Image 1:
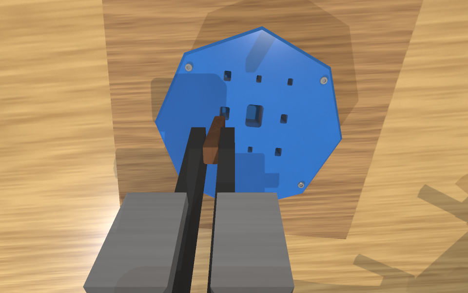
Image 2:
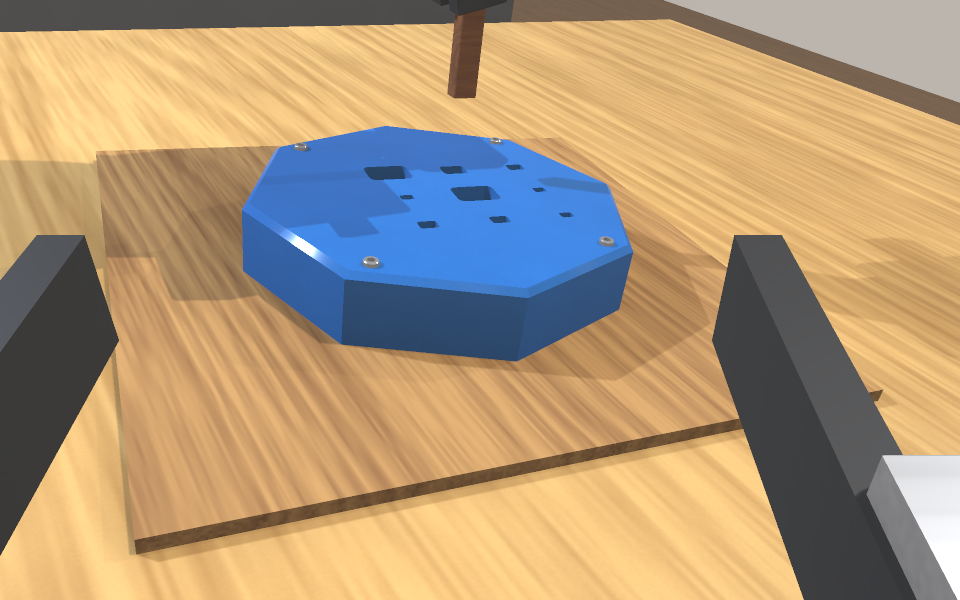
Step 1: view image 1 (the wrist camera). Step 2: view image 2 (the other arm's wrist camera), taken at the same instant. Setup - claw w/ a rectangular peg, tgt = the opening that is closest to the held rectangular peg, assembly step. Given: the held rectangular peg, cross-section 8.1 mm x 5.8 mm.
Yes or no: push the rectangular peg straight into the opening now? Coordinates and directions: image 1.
No. Roll the rectangular peg 5 degrees clockwise, as seen from its rear end. Move the rectangular peg 1.6 mm right and 0.6 mm toward the bottom of the picture. Then slide it straight in.
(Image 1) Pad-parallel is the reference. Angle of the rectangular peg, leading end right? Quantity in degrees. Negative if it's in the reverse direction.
+1
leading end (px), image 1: (219, 123)
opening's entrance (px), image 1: (224, 113)
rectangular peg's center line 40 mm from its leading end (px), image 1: (211, 151)
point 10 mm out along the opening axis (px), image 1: (223, 117)
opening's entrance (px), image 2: (453, 169)
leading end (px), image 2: (461, 95)
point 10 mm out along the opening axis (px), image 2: (456, 141)
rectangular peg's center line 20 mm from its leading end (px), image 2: (468, 31)
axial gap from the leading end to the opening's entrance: 24.7 mm
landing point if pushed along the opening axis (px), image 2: (453, 167)
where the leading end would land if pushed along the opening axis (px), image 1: (221, 112)
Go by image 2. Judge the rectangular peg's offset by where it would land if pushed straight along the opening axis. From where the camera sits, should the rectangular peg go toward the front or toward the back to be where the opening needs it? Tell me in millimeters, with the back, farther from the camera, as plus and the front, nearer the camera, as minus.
-1.7 mm
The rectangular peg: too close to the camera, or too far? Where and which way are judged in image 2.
Too far
